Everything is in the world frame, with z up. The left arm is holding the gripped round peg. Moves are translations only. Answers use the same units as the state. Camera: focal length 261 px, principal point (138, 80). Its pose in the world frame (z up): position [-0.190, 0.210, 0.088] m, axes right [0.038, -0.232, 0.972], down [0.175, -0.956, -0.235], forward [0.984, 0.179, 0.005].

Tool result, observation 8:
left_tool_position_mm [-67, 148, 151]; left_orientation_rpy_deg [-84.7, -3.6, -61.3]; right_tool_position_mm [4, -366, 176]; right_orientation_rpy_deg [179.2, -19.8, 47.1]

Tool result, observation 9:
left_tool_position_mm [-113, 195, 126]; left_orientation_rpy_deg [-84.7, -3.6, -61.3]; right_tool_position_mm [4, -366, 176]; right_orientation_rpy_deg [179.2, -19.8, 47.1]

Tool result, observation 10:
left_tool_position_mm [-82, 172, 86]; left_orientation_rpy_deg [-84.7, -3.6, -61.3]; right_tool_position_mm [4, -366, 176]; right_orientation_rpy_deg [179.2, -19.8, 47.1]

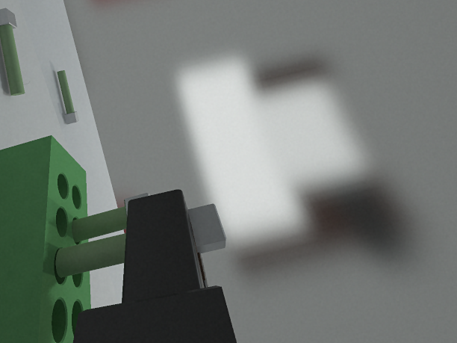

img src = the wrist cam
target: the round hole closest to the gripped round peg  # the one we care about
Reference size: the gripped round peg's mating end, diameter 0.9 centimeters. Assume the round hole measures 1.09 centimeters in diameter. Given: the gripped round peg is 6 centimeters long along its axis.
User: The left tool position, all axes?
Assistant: [-82, 172, 86]

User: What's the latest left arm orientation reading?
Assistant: [-84.7, -3.6, -61.3]
